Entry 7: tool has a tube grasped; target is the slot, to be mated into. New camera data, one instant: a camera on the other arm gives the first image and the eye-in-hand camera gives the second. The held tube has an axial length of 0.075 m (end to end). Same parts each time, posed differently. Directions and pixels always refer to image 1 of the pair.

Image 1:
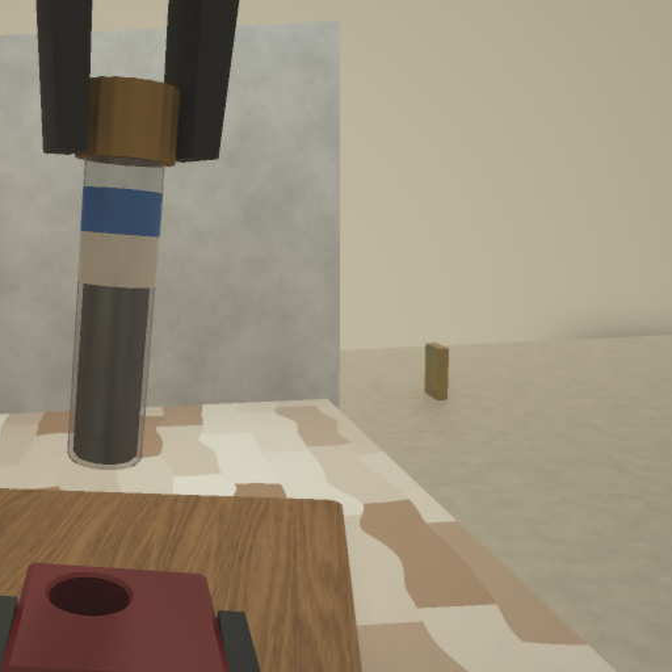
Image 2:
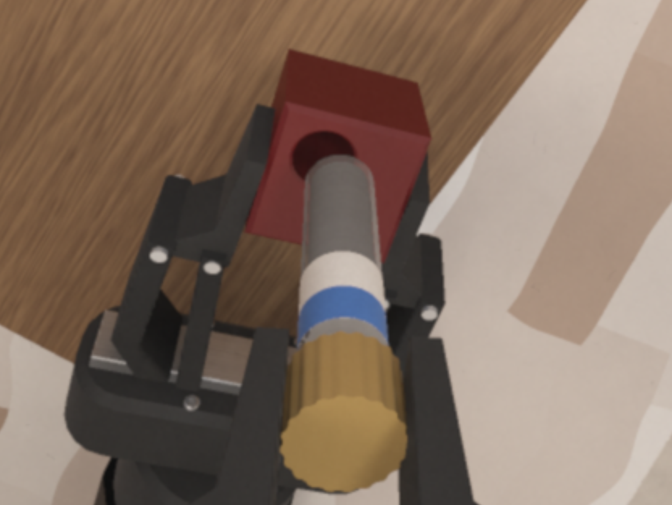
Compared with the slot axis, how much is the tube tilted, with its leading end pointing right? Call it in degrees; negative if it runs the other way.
1

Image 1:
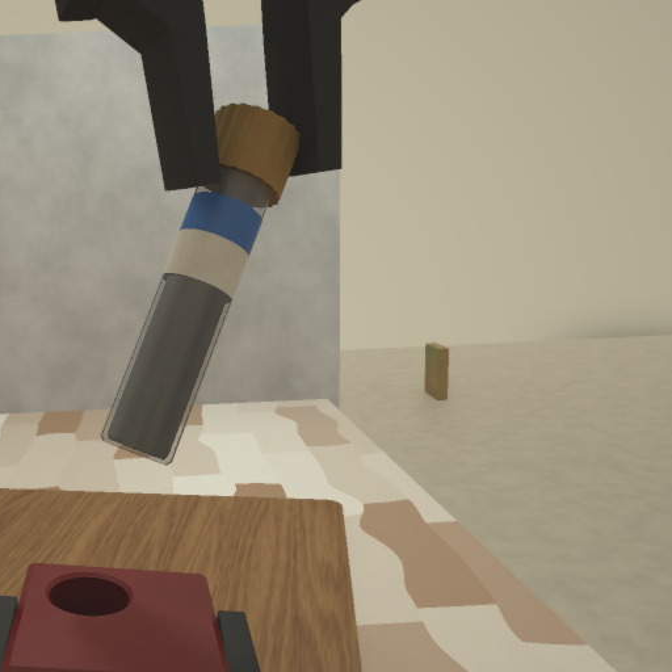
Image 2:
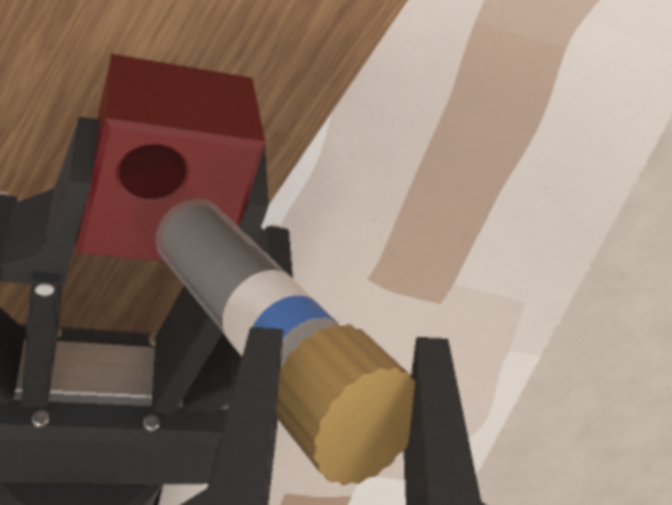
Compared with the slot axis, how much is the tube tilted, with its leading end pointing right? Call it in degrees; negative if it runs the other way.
-16

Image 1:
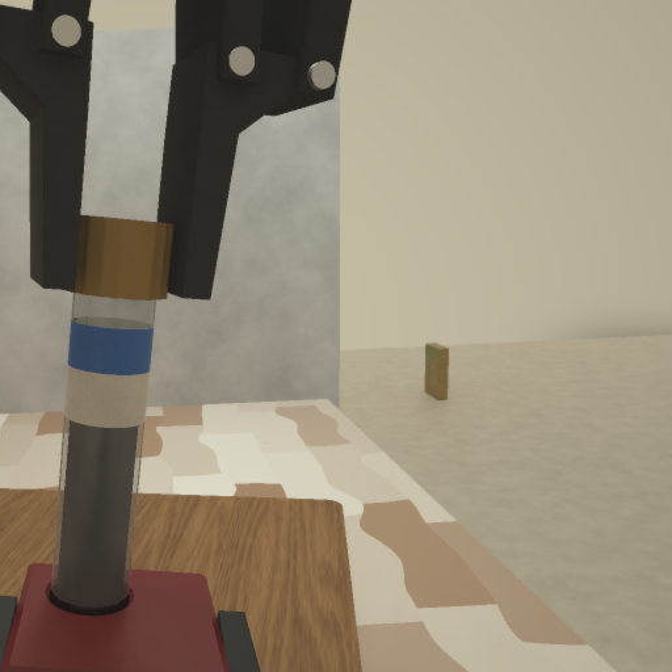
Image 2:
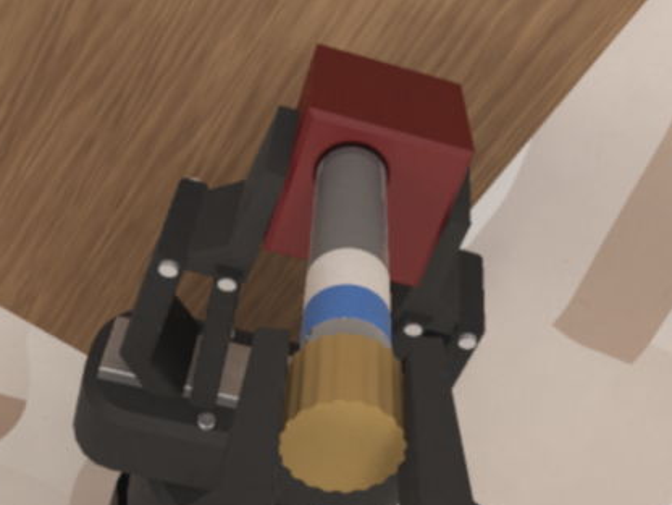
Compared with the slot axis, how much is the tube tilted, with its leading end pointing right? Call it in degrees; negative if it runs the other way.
0

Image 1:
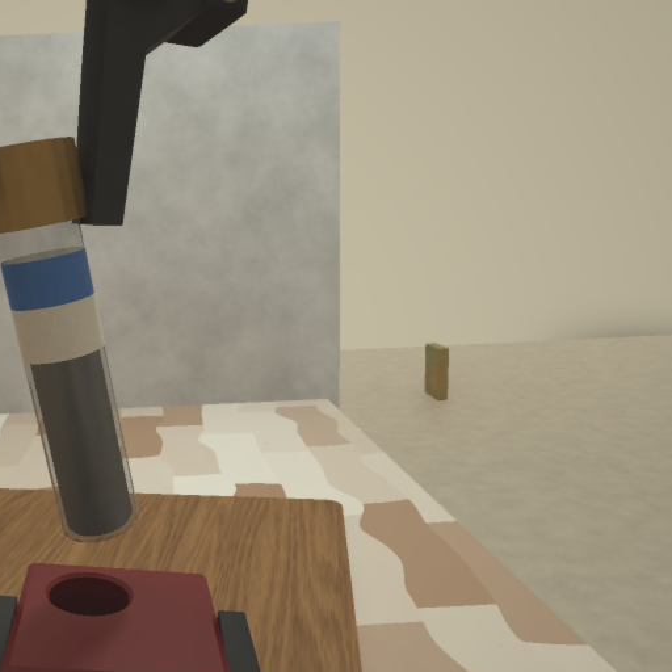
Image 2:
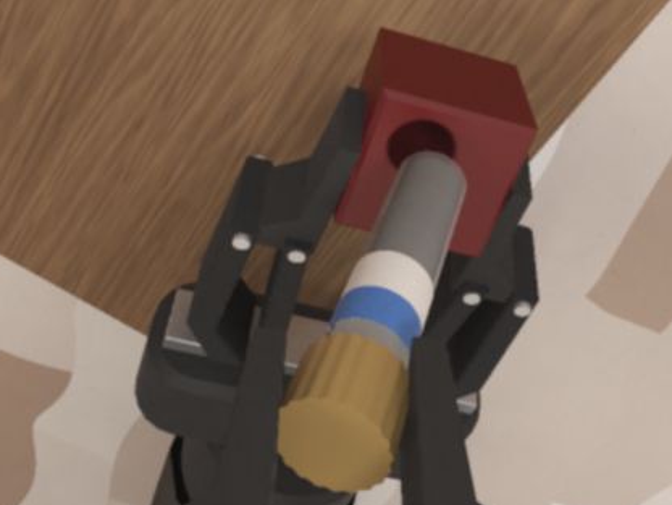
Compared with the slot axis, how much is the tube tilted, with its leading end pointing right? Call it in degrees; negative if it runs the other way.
16

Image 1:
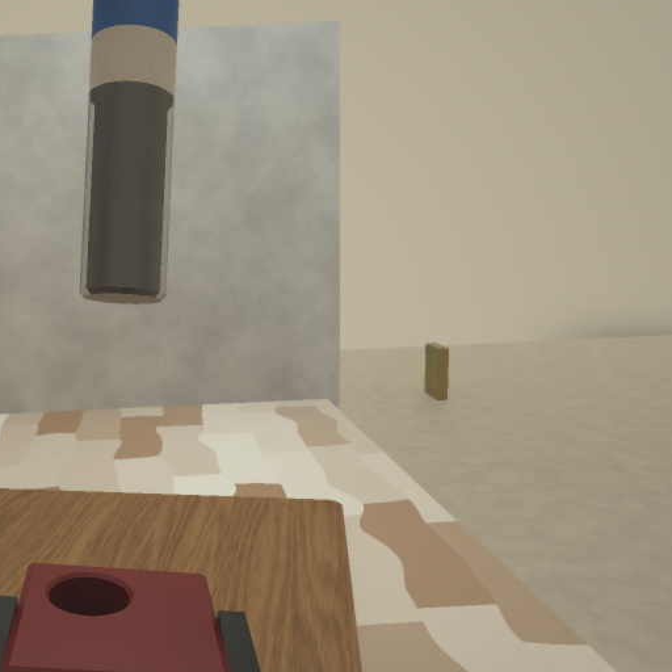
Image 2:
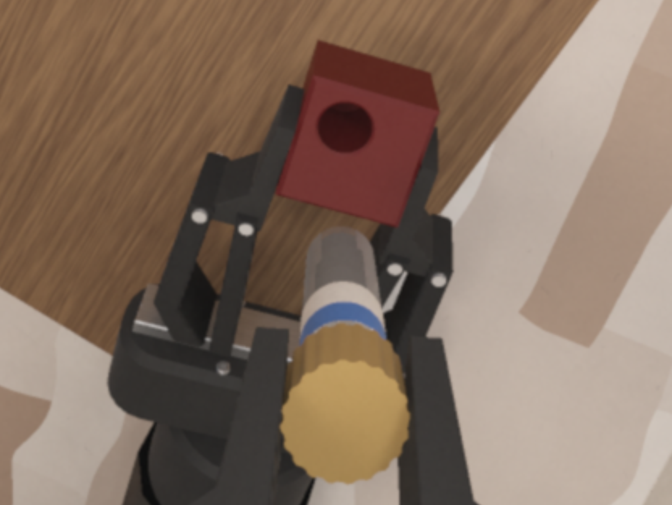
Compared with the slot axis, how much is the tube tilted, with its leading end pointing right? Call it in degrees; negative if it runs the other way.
2

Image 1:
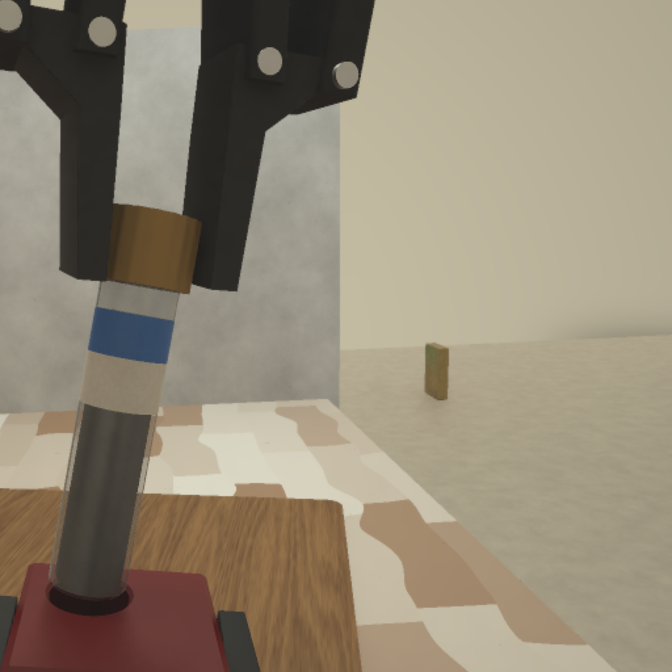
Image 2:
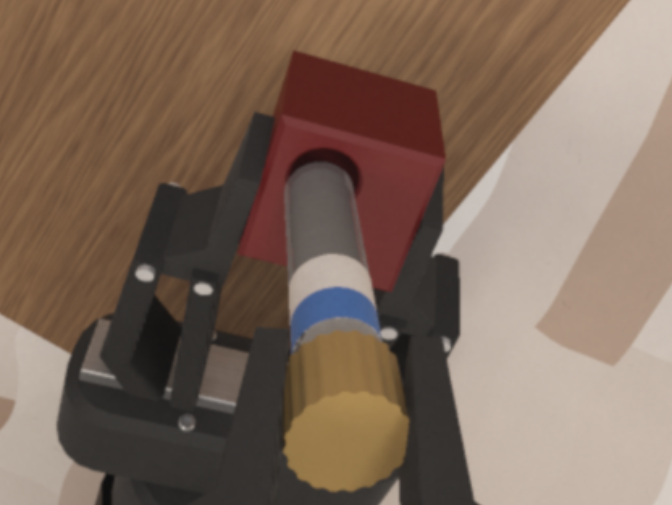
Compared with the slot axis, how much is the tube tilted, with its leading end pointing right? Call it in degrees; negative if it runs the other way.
-5
